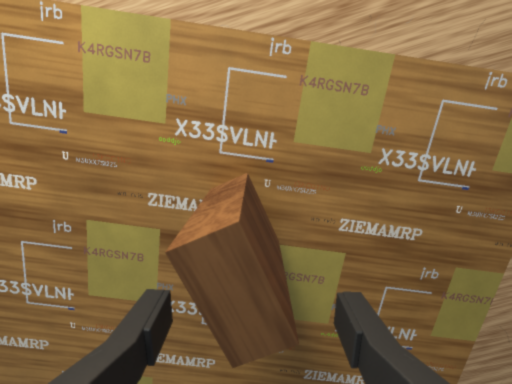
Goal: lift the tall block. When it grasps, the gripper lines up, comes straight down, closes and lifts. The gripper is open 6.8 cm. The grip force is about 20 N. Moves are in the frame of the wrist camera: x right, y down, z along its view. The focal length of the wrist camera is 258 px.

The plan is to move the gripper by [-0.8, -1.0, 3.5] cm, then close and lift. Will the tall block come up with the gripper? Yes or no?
Yes

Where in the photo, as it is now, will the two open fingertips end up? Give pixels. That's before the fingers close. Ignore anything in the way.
[177, 259] and [301, 261]

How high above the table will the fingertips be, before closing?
7.0 cm

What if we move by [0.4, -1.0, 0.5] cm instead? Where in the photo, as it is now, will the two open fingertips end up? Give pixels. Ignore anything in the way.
[185, 276] and [340, 278]

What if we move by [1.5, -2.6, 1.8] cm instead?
[214, 236] and [353, 238]
